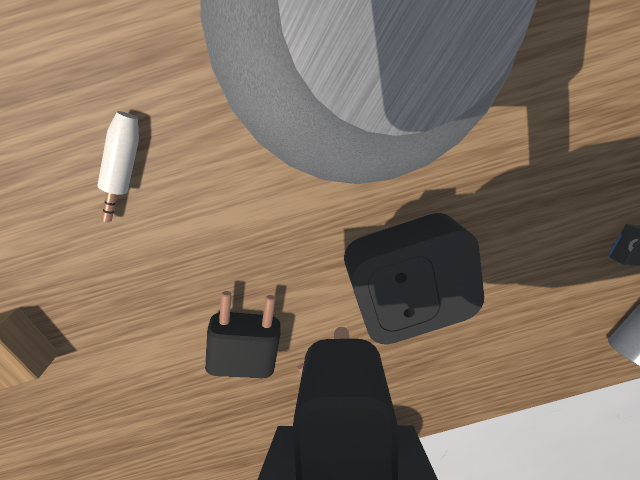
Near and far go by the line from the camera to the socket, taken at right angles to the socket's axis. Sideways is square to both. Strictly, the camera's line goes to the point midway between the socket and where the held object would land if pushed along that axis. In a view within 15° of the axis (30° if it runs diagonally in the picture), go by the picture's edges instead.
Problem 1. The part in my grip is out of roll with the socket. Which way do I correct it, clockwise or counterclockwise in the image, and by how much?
Counterclockwise, by 15.6°.
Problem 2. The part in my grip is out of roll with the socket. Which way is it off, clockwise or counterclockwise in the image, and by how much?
Clockwise, by 15.6°.
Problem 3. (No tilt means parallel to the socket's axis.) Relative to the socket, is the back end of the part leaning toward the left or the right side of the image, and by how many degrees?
Toward the left side, 2.1 degrees
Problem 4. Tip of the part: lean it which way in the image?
Left
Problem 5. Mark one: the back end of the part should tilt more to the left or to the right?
right
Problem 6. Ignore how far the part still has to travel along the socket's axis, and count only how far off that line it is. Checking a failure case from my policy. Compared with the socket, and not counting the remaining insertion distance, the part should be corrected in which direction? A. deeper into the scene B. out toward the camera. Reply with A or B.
A
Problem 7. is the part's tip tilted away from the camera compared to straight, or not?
yes
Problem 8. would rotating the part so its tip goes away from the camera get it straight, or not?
no
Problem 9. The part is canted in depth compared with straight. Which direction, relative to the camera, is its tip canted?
Away from the camera
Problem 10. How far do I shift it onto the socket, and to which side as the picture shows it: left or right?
29.1 mm to the right
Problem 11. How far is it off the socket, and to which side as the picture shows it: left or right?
29.1 mm to the left
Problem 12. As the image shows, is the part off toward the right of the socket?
No
